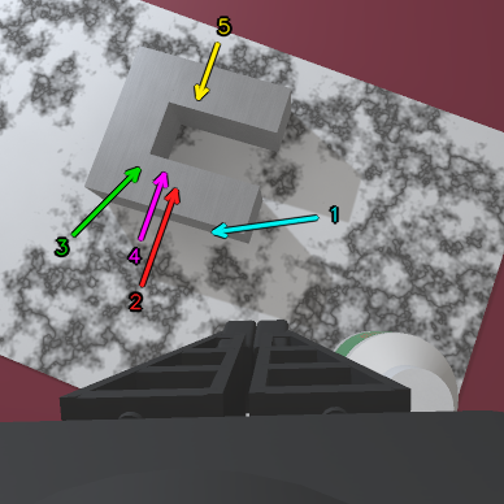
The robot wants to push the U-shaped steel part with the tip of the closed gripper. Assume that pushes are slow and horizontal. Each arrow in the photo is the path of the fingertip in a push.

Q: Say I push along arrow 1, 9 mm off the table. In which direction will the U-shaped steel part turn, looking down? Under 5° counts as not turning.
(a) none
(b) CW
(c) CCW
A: b
